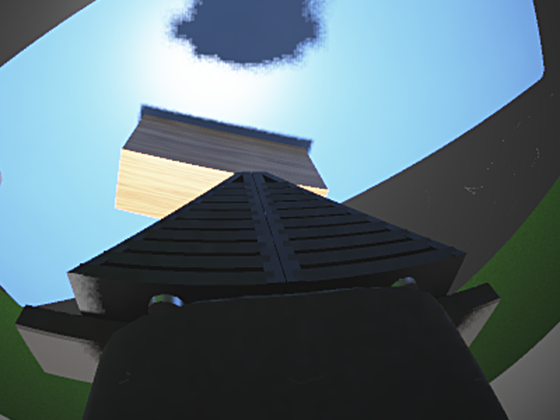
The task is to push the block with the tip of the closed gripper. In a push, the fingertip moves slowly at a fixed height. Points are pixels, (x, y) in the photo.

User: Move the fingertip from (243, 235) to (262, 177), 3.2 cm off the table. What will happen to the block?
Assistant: It slides, and turns counterclockwise by about 30° (seen from above).
